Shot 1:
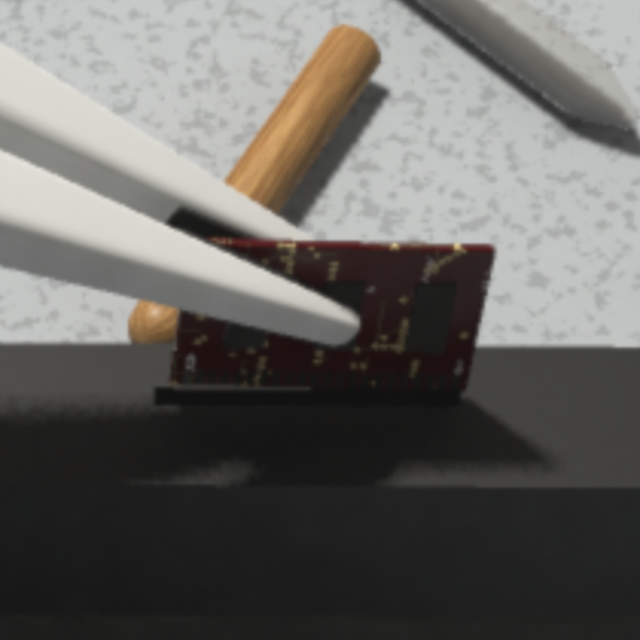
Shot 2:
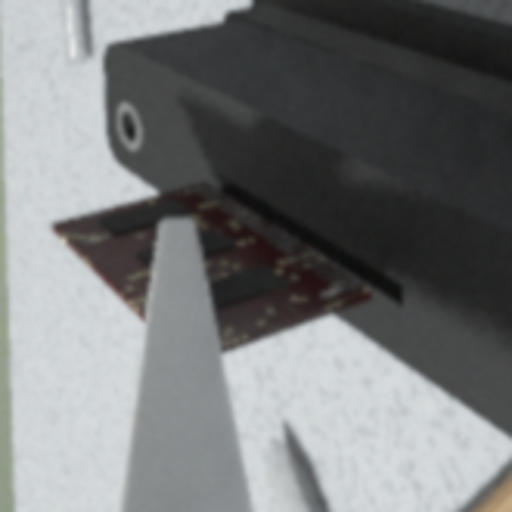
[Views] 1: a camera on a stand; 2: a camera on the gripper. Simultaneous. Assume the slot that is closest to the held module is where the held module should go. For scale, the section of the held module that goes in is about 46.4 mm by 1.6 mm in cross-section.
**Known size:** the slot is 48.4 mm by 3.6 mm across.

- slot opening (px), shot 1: (308, 397)
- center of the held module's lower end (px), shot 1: (318, 384)
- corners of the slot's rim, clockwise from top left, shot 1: (153, 387), (461, 389), (463, 407), (154, 405)
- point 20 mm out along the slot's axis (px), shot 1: (318, 311)
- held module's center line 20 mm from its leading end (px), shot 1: (333, 297)
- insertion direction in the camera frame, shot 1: [-0.04, 0.62, 0.78]
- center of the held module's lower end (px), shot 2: (280, 233)
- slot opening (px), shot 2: (299, 232)
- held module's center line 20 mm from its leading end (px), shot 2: (176, 265)
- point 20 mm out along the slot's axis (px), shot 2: (199, 264)
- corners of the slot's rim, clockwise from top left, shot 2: (218, 173), (403, 285), (402, 307), (218, 190)
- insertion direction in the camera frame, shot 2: [0.86, -0.17, 0.48]
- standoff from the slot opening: 3.1 mm
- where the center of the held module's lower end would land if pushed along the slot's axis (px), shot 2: (294, 228)
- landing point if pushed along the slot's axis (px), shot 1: (316, 397)

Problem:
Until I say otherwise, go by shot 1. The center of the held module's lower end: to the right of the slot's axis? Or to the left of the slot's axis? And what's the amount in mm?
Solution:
1.3 mm right

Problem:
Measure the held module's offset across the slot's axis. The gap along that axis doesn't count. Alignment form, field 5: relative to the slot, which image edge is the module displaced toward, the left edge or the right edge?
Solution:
Right edge

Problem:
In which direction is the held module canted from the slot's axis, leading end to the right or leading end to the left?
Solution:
left

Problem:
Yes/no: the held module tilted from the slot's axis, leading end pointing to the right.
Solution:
no

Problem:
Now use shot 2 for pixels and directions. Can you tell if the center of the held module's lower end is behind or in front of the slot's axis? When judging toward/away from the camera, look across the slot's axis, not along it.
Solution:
behind
